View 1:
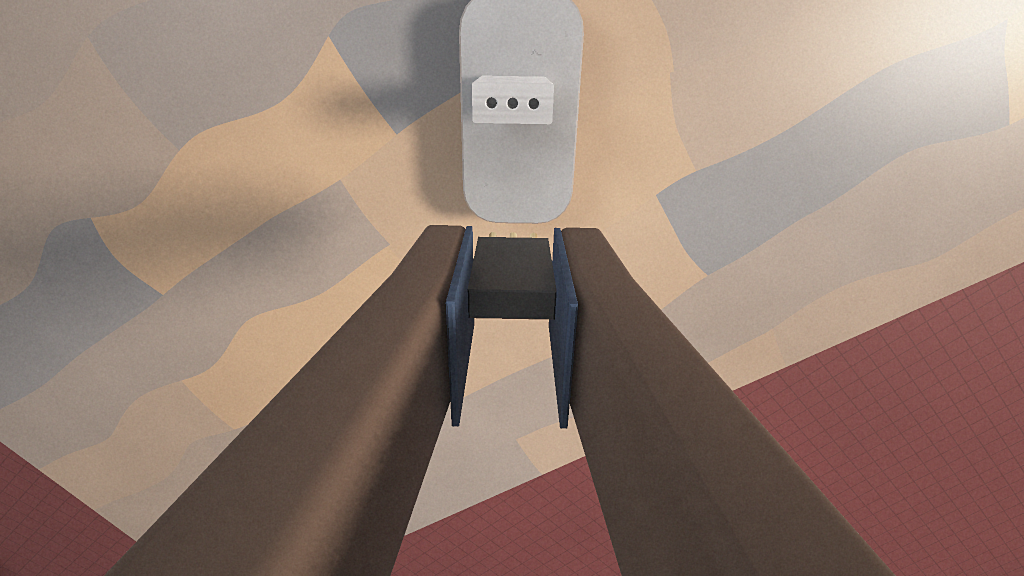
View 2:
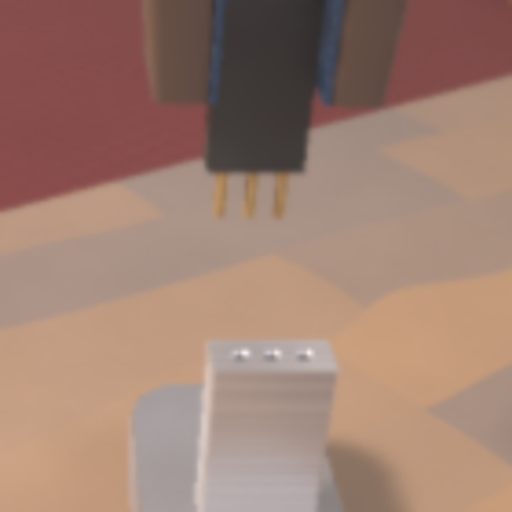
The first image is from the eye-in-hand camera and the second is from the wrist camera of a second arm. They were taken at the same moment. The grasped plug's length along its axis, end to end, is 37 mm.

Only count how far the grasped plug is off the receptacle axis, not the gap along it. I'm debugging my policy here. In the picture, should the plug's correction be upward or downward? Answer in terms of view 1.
Upward
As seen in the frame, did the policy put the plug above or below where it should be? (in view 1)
Below
